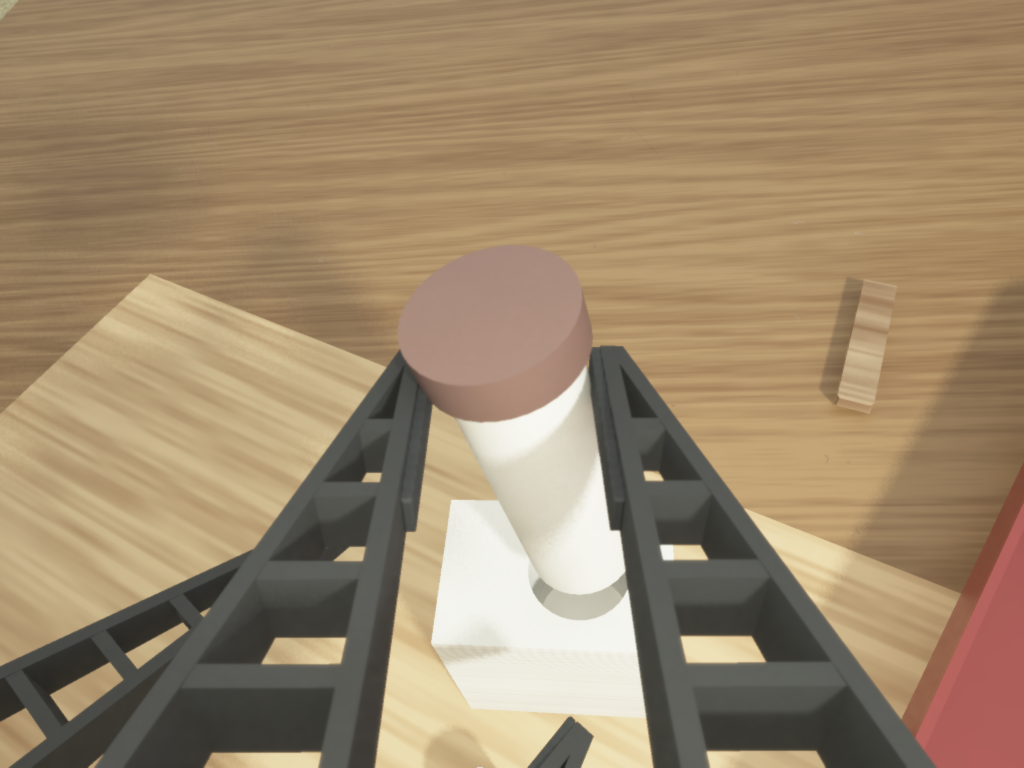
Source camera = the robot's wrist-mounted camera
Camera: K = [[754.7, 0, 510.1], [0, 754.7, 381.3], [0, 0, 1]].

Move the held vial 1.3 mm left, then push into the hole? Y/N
No. Tilt the held vial's upper end 8° right and 3° closer to the camera, pivoting on its tip. Then make that move, and push it straight in.
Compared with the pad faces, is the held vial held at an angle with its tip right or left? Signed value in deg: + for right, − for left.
14
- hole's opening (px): (579, 569)
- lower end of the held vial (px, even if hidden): (582, 545)
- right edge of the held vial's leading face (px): (629, 538)
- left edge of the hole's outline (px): (527, 573)
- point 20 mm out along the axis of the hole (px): (574, 532)
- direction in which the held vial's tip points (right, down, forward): [0.25, 0.62, 0.74]
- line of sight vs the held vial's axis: 29°
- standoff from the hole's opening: 12.2 mm
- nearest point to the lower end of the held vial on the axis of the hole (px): (576, 547)
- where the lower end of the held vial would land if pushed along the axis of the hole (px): (584, 567)
